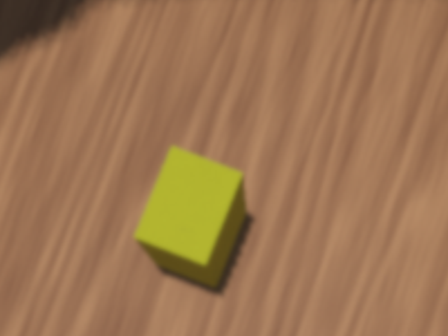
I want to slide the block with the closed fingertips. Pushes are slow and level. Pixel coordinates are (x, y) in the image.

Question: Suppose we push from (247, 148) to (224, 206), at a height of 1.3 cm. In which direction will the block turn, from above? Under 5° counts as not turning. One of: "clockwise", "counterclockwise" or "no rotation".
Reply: clockwise
